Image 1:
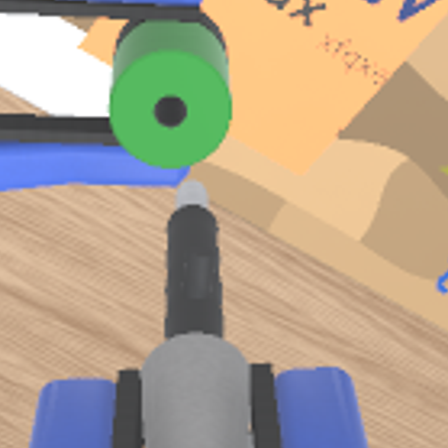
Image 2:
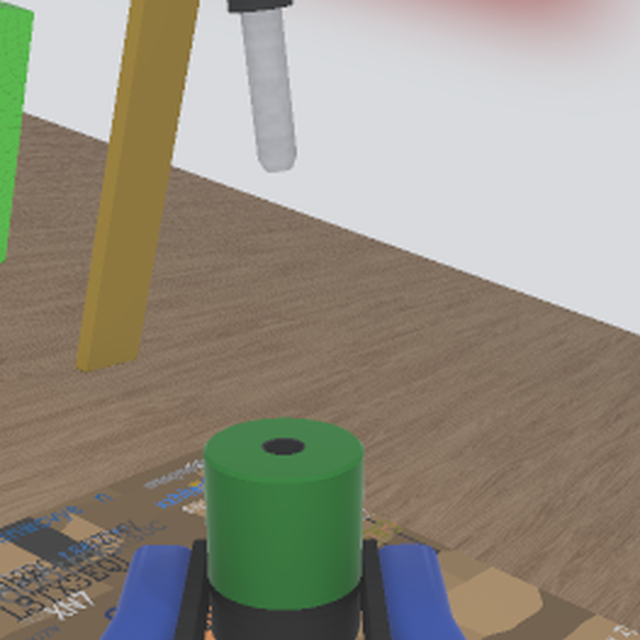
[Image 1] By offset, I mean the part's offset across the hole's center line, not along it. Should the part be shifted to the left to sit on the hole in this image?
Yes
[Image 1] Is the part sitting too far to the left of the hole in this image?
No
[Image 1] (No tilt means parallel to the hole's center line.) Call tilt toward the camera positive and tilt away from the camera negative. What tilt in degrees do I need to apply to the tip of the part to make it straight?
+6°
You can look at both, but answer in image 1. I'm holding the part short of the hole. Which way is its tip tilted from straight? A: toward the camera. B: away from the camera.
B
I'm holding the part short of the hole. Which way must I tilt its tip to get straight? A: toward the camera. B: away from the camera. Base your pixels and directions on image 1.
A
